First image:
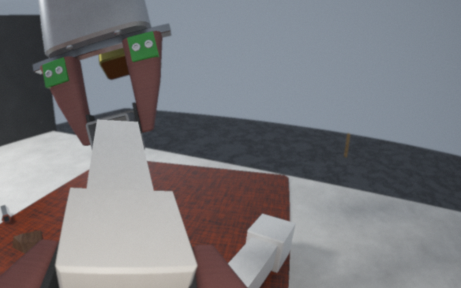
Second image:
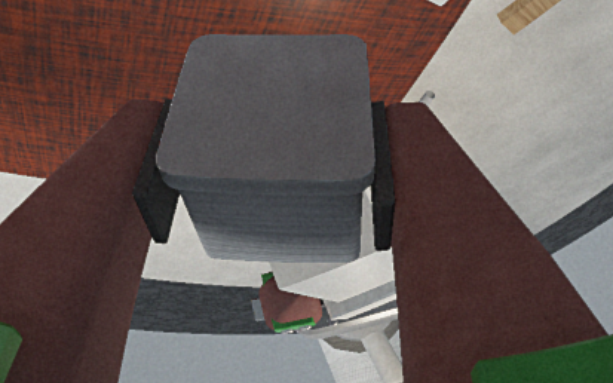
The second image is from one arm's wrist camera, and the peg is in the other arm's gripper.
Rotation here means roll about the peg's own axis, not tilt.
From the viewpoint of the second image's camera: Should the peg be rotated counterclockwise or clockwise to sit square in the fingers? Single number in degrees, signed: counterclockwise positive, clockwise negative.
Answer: -7
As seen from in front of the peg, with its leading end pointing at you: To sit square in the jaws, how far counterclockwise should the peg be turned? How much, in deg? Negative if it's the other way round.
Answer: -7
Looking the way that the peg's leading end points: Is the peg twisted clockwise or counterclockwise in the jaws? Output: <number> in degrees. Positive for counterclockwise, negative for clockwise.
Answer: -7
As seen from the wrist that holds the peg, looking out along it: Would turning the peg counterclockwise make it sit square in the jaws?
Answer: yes
